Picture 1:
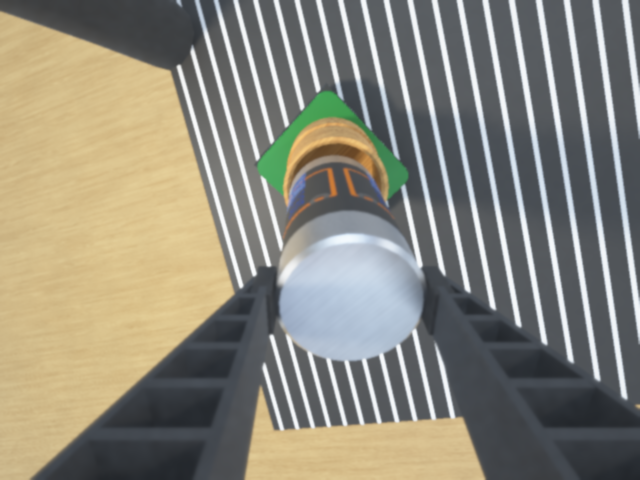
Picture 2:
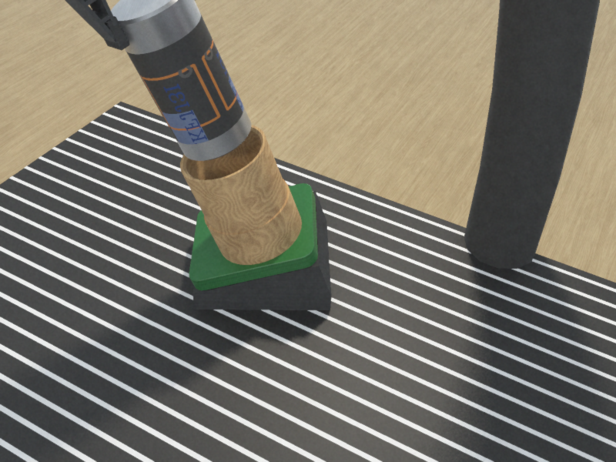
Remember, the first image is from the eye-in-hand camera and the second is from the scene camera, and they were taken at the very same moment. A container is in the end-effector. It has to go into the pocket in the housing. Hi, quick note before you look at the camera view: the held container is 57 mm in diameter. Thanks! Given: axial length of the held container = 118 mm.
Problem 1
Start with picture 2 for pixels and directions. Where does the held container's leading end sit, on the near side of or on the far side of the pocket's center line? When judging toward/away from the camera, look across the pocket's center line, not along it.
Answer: Far side
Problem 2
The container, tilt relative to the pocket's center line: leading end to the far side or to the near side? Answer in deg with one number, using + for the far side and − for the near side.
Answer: -0.9
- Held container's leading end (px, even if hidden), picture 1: [333, 198]
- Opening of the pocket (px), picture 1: [335, 190]
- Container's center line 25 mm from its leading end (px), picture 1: [335, 212]
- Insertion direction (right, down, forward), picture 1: [0.00, -0.41, 0.91]
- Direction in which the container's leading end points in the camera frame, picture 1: [-0.03, -0.44, 0.90]
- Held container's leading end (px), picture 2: [217, 138]
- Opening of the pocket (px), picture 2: [222, 151]
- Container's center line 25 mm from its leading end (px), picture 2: [204, 112]
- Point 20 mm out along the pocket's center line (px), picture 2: [213, 131]
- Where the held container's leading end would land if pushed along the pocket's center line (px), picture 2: [222, 149]
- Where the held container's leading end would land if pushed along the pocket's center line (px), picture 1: [332, 193]
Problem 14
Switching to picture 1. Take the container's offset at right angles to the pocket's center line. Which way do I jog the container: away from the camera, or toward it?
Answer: toward
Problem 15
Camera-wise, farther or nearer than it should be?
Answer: Farther
